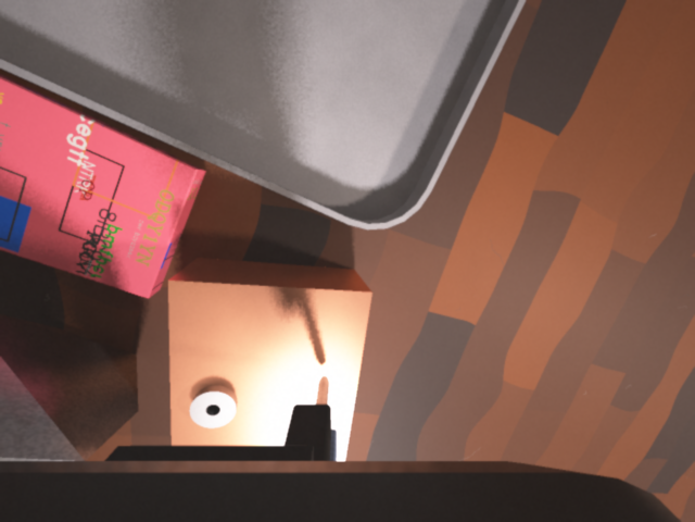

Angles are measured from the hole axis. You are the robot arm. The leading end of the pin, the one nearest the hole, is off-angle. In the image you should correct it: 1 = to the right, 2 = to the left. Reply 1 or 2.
2
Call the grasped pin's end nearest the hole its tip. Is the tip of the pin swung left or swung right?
It's swung right.
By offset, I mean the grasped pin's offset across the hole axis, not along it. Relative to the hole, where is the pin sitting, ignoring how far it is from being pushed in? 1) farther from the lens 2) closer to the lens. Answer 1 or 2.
2
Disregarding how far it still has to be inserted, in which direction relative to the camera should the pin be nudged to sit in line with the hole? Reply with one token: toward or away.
away
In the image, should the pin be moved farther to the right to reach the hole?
No
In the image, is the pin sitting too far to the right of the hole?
Yes
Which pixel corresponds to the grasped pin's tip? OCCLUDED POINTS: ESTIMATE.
(324, 378)
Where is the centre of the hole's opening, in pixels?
(213, 410)
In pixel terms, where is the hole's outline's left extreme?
(205, 410)
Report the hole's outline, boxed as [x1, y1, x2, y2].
[205, 404, 220, 415]
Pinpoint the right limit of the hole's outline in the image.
(220, 410)
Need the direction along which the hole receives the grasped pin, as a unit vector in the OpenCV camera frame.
[-0.19, -0.26, 0.95]
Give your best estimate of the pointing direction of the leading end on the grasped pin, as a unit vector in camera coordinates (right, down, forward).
[0.00, -0.24, 0.97]
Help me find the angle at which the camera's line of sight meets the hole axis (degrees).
43
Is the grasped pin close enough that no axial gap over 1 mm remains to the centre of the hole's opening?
yes
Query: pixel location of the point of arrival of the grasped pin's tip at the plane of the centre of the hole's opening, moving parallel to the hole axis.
(324, 378)
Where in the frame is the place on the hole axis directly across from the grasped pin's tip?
(212, 411)
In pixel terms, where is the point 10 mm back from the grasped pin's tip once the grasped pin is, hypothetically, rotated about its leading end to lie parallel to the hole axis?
(327, 397)
